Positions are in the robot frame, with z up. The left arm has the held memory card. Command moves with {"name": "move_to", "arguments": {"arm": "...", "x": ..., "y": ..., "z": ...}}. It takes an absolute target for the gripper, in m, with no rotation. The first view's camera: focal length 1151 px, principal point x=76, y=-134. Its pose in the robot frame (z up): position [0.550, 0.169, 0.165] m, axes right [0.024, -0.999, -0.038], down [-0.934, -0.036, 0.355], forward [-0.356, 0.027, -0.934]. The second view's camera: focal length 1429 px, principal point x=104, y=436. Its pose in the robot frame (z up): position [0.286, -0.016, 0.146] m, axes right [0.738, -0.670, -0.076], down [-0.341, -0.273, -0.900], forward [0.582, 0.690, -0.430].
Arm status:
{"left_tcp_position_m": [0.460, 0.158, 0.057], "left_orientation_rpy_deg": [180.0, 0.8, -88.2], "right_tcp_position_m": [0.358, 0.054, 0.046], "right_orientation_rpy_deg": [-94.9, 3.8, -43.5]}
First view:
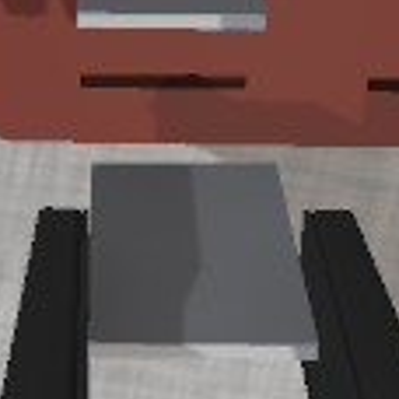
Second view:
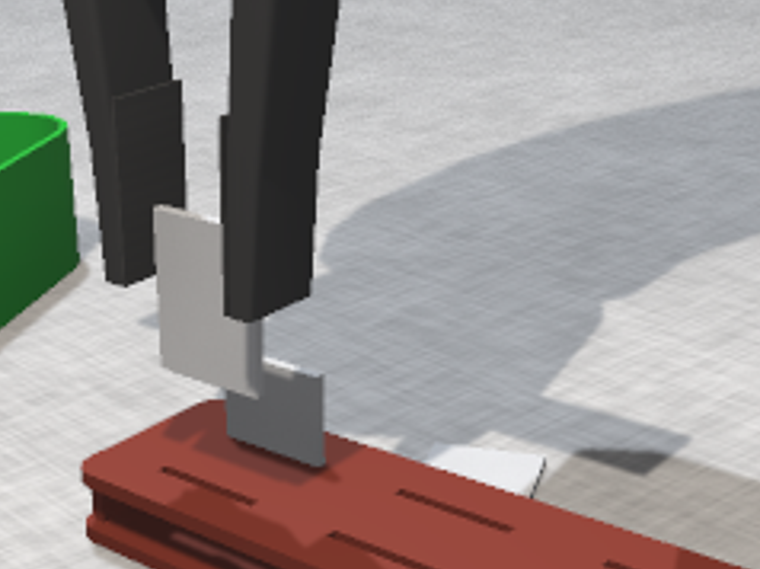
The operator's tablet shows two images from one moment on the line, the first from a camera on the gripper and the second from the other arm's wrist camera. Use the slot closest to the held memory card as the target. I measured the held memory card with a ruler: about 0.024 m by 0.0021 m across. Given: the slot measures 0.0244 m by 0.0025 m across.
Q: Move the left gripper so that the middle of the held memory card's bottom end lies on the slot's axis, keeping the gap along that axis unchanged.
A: {"name": "move_to", "arguments": {"arm": "left", "x": 0.459, "y": 0.160, "z": 0.057}}

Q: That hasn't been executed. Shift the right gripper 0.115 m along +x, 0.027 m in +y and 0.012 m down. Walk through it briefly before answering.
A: Now at [0.358, 0.054, 0.046]
Move by [0.115, 0.027, -0.012]
x: 0.358 + 0.115 = 0.473
y: 0.054 + 0.027 = 0.081
z: 0.046 - 0.012 = 0.034
Final answer: {"name": "move_to", "arguments": {"arm": "right", "x": 0.473, "y": 0.081, "z": 0.034}}

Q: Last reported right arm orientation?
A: [-94.9, 3.8, -43.5]
